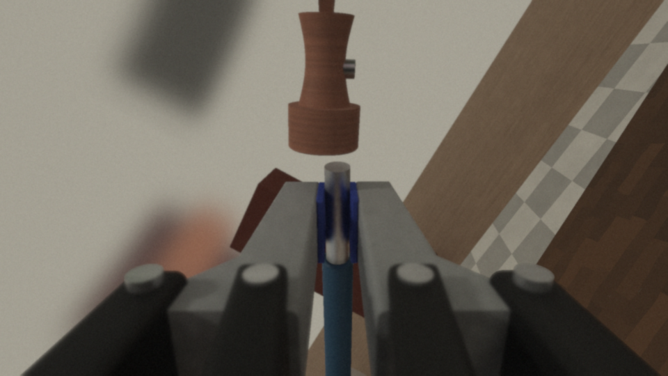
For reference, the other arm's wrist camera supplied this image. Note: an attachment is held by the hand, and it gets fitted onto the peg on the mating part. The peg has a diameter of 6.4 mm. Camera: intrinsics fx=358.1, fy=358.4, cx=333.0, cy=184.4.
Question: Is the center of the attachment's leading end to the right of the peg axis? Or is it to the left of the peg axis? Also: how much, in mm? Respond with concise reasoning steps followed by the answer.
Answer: Leading end at [323, 146], peg at [337, 166]
Gap along the axis ≈ 4.8 mm
Pushed straight on, it lands at [323, 165]
Its miss has a component of 13.4 px left
Scale that way ≈ 4.04 px/mm
Offset = 13.4 / 4.04 = 3.3 mm
Answer: Left, 3.3 mm

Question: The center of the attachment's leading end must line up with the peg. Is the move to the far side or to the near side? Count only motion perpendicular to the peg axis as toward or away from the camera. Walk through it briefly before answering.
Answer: Leading end at [323, 146], peg at [337, 166]
Gap along the axis ≈ 4.8 mm
Pushed straight on, it lands at [323, 165]
Its miss has a component of 1.8 px to the far side
Scale that way ≈ 1.66 px/mm
Offset = 1.8 / 1.66 = 1.1 mm
Answer: Near side

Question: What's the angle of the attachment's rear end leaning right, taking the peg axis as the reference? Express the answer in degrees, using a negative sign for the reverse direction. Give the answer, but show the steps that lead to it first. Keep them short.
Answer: Leading end at [323, 146]
30 mm back along its center line: [326, 9]
If it were straight, that would be at [320, 8]
The difference has a component of 6.2 px right
At about 4.79 px/mm, that's 6.2 / 4.79 = 1.3 mm
Its rear end leans asin(1.3 / 30) = 2° that way, so its leading end points left
Answer: 2

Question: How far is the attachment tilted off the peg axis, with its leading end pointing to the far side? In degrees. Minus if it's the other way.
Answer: -7
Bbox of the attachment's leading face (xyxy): [288, 138, 357, 156]
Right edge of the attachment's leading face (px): [357, 147]
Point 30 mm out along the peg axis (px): [336, 34]
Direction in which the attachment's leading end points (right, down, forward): [-0.03, 0.94, 0.34]
